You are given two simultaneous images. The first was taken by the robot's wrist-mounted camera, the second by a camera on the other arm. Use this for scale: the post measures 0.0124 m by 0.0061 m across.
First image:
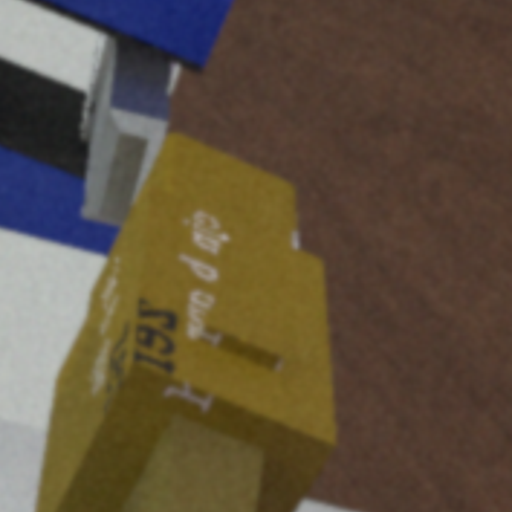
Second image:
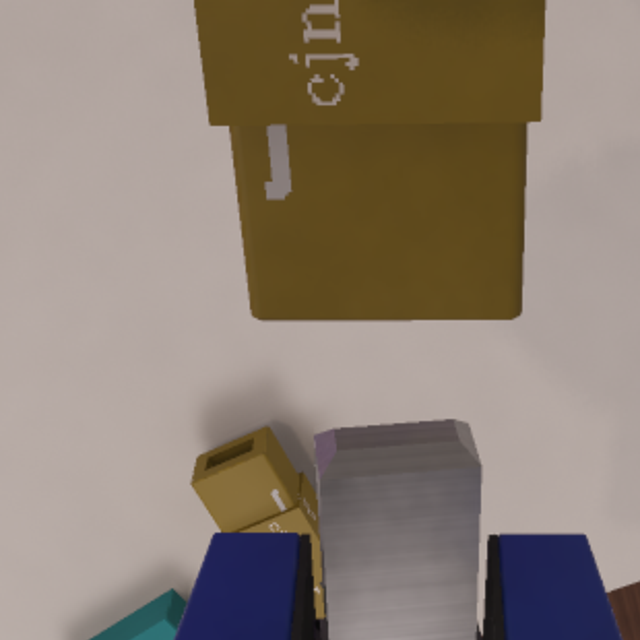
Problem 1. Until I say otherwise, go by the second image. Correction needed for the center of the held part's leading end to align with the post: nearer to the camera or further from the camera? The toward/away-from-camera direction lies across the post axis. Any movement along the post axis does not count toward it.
Nearer
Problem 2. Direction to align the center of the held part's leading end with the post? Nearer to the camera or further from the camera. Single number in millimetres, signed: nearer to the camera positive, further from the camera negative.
7.2
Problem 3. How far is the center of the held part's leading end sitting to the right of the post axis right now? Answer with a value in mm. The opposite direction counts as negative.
-0.3
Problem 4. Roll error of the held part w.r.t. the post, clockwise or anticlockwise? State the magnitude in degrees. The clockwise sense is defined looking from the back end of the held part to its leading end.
Clockwise, 10 degrees
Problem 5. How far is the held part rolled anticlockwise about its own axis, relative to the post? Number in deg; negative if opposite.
-10
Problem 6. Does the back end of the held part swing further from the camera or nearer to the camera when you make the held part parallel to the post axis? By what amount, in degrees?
Further, 1 degree
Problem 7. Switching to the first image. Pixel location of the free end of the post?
[123, 177]
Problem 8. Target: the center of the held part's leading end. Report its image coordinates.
[190, 243]
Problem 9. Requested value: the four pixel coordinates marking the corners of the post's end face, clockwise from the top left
[119, 131], [149, 138], [127, 221], [98, 214]
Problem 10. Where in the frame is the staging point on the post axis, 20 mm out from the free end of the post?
[115, 273]
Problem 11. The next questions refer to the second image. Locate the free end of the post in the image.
[396, 434]
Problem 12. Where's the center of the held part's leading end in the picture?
[390, 277]
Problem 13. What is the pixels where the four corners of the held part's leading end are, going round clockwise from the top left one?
[272, 236], [518, 235], [522, 322], [249, 322]
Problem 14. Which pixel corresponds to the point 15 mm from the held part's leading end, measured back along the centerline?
[382, 84]
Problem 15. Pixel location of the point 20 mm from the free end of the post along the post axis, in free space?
[392, 188]
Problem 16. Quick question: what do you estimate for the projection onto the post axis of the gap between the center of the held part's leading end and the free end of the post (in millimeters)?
9.7 mm
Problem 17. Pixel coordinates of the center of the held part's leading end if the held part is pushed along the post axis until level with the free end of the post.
[391, 384]
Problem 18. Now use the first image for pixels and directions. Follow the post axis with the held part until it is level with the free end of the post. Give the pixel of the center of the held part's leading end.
[191, 198]
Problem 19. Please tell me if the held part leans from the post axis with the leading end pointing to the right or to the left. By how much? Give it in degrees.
Right, 1 degree
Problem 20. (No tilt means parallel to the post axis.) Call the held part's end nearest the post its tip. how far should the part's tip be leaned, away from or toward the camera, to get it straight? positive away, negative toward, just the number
-2°
